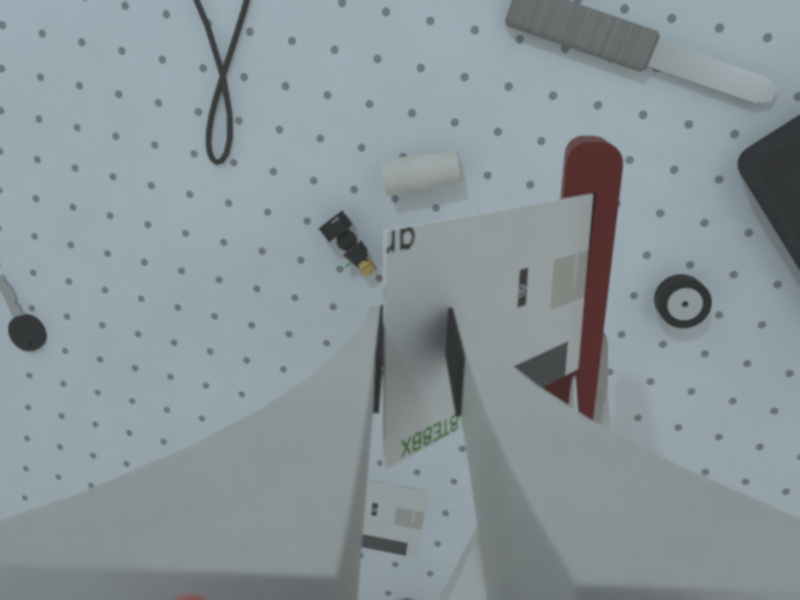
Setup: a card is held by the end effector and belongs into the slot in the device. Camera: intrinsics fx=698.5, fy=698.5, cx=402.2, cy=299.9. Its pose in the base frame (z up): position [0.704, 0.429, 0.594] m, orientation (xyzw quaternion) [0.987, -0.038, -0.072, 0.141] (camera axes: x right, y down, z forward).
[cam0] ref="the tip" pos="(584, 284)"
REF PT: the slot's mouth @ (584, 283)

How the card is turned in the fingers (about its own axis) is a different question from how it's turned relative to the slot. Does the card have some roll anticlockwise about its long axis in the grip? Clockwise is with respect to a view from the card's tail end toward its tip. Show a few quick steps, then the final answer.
Across its tip, its midline runs from (577, 364) to (591, 198)
Square in the fingers, that would run from (574, 363) to (594, 199)
So it's rolled about 2° anticlockwise
Answer: yes
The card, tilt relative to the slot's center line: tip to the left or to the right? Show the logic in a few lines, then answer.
Tip at (584, 284)
50 mm back along its center line: (484, 319)
If it were straight, that would be at (592, 335)
The difference has a component of 108.5 px to the left
At about 4.22 px/mm, that's 108.5 / 4.22 = 25.7 mm
Its tail end leans asin(25.7 / 50) = 31° that way, so its tip points to the right
Answer: right
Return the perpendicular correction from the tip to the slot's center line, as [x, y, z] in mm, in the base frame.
[0.0, 0.0, 0.0]
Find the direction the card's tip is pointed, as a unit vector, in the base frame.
[0.57, -0.07, -0.82]
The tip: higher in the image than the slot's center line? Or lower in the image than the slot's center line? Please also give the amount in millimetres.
0.0 mm
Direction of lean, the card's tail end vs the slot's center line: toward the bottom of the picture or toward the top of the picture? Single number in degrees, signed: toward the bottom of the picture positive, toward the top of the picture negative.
0
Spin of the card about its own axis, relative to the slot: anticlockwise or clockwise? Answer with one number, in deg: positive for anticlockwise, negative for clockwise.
1
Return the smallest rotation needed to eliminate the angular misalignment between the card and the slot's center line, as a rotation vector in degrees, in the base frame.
[3, 31, -1]
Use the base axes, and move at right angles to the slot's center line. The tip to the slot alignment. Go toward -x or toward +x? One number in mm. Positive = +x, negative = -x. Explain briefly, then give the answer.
Move to the right ≈ 0.0 mm, along [0.99, -0.09, 0.08]
Move toward the bottom of the picture ≈ 0.0 mm, along [-0.09, -1.00, 0.02]
x: 0.0 × 0.99 + 0.0 × -0.09 = 0.0 mm
Answer: 0.0
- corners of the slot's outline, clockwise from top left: (591, 196), (595, 196), (577, 365), (573, 364)
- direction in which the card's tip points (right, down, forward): [0.68, -0.19, 0.71]
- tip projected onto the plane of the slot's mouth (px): (584, 283)
